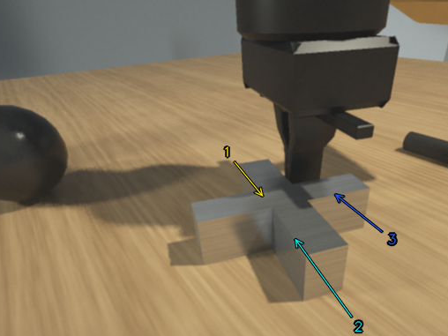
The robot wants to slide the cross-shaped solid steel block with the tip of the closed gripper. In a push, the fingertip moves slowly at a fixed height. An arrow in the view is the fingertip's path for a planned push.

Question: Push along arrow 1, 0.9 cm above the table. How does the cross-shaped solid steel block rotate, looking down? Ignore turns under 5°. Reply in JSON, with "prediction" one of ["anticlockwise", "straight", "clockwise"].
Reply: {"prediction": "straight"}
